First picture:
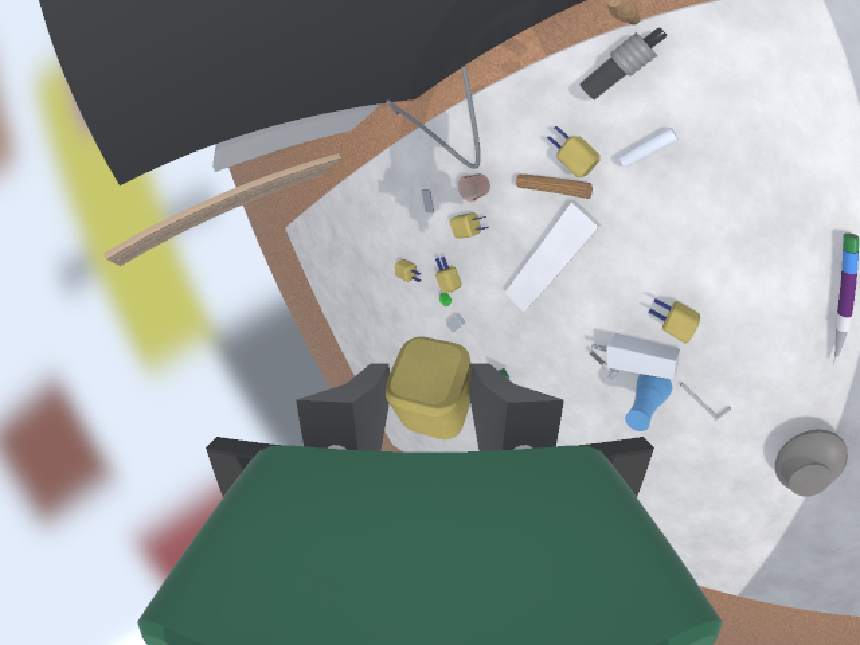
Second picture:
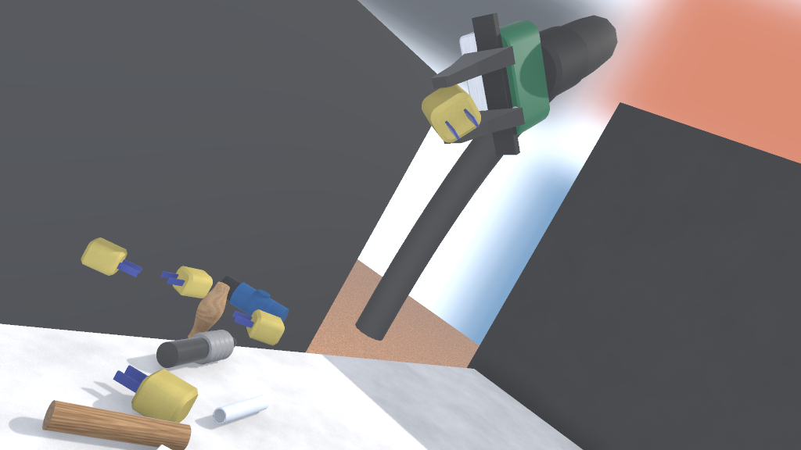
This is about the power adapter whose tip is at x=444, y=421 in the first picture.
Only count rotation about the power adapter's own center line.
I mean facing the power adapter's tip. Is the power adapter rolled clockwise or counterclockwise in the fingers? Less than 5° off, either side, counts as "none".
Counterclockwise
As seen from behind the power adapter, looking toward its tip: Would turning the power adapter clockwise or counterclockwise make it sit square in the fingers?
Counterclockwise
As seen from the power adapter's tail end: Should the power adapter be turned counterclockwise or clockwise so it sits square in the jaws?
Counterclockwise
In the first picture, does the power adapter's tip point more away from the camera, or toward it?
Away
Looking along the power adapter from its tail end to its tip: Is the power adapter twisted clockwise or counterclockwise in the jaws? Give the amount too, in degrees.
19° clockwise
